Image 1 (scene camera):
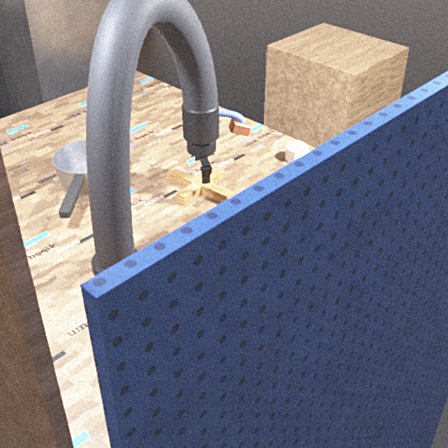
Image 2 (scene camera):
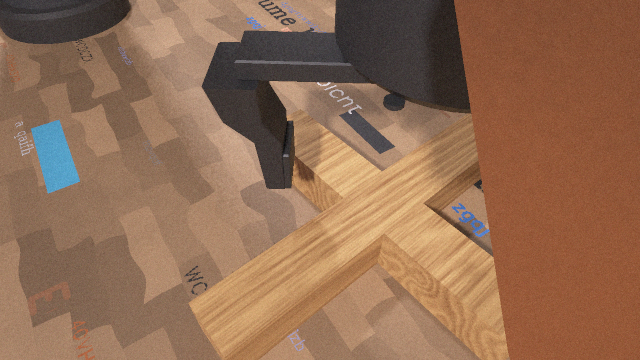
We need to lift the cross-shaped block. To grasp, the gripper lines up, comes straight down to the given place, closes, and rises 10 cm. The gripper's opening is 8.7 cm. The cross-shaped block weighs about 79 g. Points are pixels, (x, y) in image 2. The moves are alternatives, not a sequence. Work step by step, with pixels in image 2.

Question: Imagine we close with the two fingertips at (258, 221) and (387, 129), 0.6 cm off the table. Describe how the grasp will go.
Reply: Way in: clear.
The fingers overlap it by 1.5 cm from their tips.
Width at the pads: 2.3 cm
Once gripped, the pads press on it head-on.
Weight: about 79 g
Center of mass: (379, 216), 3.7 cm horizontally from the middle of where it's gripped
The pads can hold that.
Answer: It's held firmly, and lifts cleanly.

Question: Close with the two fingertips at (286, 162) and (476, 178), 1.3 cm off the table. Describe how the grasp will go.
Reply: Way in: a finger hits the cross-shaped block at (483, 153).
Answer: A finger hits the cross-shaped block on the way in.

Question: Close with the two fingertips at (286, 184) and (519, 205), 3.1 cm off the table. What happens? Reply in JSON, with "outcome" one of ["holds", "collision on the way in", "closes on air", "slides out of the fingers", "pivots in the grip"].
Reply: Way in: clear.
Between the pads: nothing. They close 1.0 cm short of it.
Answer: {"outcome": "closes on air"}

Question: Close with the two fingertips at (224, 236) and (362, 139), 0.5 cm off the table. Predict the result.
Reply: Way in: clear.
The fingers overlap it by 1.7 cm from their tips.
Width at the pads: 2.3 cm
Once gripped, the pads press on it head-on.
Weight: about 79 g
Center of mass: (379, 216), 4.1 cm horizontally from the middle of where it's gripped
The pads can hold that.
Answer: It's held firmly, and lifts cleanly.

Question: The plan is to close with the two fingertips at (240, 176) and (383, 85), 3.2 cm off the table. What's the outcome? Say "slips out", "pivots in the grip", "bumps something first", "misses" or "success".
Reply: Way in: clear.
Between the pads: nothing. They close 1.0 cm short of it.
Answer: misses
